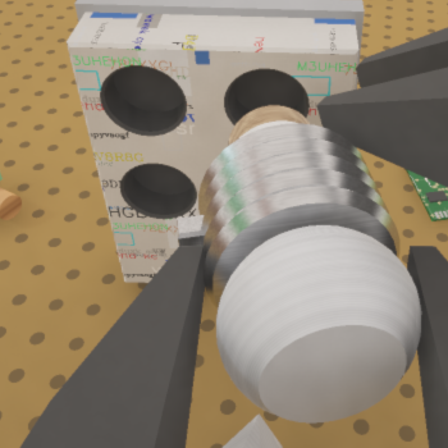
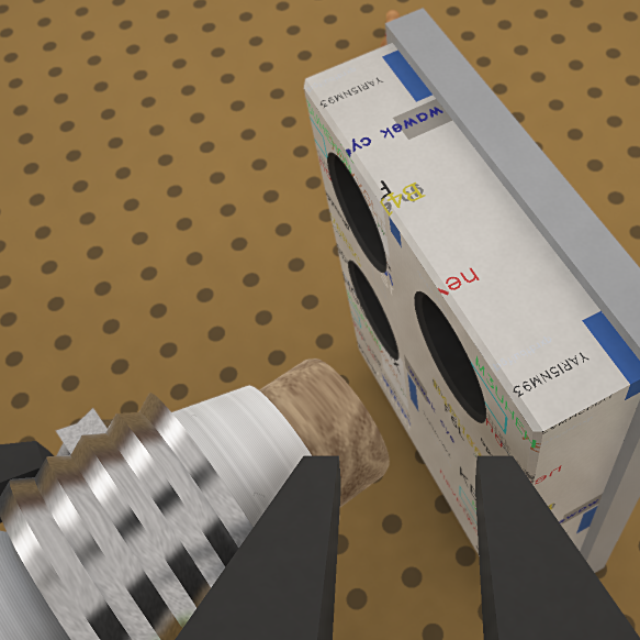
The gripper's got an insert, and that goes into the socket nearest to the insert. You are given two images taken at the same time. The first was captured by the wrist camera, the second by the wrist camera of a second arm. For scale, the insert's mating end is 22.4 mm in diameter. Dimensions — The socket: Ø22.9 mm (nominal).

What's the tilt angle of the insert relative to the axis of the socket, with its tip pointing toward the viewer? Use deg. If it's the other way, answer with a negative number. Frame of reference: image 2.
-9

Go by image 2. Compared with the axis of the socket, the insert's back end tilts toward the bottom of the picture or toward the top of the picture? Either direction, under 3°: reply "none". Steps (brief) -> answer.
Tip at [348, 414]
50 mm back along its center line: [64, 612]
If it were straight, that would be at [51, 565]
The difference has a component of 47.0 px toward the bottom of the picture
At about 6.92 px/mm, that's 47.0 / 6.92 = 6.8 mm
Its back end leans asin(6.8 / 50) = 8° that way, so its tip points toward the top of the picture
Answer: down

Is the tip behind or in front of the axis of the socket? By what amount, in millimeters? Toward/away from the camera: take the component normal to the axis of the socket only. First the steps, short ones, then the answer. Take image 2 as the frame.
Image 2: tip at [348, 414], socket at [448, 357]
Image 1: tip at [270, 140], socket at [266, 105]
Let g be the gap along the axis, d the offset away from image 2's camera, and s the offset downward in image 2
s ≈ 0.9 mm
In image 2 it looks 18.7 mm out along the axis: 0.98 g + 0.22 d = 18.7
In image 1 it looks 9.2 mm out along the axis: 0.57 g + 0.77 d + 0.28 s = 9.2
Solving: g = 19.8 mm, d = -3.0 mm
Answer: 3.0 mm in front

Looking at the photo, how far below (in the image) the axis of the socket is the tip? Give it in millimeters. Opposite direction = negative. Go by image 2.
+0.9
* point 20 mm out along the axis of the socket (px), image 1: [262, 148]
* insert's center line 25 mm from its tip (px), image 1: [286, 199]
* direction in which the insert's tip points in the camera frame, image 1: [-0.19, -0.54, 0.82]
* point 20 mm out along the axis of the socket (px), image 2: [343, 410]
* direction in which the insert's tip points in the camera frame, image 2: [0.78, -0.51, 0.37]
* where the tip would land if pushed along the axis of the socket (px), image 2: [455, 360]
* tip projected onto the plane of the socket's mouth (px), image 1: [274, 98]

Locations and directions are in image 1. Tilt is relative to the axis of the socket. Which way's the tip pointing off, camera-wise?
Away from the camera.

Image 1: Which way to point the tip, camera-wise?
Toward the camera.
